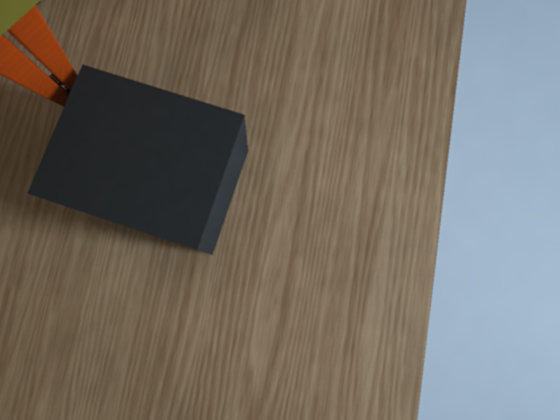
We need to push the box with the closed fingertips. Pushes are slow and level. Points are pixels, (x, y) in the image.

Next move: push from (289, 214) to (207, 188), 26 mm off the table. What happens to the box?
It slides along with almost no turn.
